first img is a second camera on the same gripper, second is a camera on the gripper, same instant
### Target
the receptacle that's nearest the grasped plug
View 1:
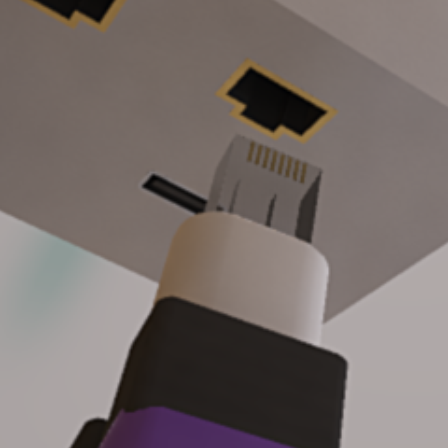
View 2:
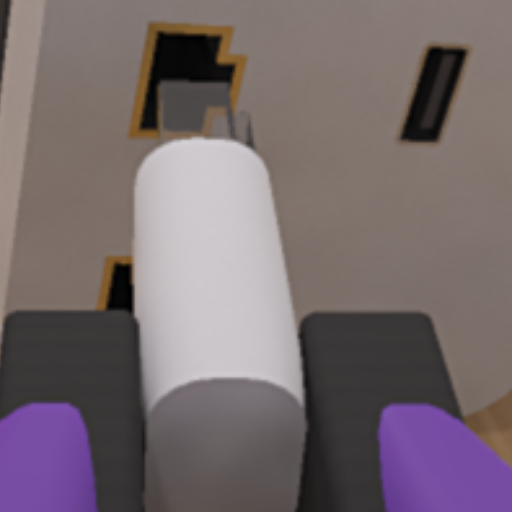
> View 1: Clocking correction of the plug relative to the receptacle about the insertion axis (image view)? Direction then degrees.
CW 8 deg
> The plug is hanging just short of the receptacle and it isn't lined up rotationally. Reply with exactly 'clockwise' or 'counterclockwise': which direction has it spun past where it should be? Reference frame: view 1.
counterclockwise
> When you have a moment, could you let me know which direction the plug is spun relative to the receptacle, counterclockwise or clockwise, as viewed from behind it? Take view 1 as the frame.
Counterclockwise
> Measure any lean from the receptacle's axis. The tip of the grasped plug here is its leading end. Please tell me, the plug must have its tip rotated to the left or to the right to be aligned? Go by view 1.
To the right.
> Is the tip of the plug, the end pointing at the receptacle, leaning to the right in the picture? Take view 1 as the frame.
No
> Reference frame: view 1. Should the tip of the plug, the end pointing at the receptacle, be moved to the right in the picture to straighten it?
Yes
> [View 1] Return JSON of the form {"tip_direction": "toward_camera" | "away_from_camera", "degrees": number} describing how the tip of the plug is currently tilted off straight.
{"tip_direction": "away_from_camera", "degrees": 9}
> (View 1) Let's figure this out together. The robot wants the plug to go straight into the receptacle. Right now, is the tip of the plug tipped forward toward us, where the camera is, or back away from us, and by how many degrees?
Back away from us, 9 degrees.
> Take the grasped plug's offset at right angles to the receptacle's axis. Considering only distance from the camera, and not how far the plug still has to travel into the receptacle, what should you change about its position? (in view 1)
Move it farther from the camera
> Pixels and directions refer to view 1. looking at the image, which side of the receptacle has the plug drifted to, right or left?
right
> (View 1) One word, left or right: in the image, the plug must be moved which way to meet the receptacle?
left
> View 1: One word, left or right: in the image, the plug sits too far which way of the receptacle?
right
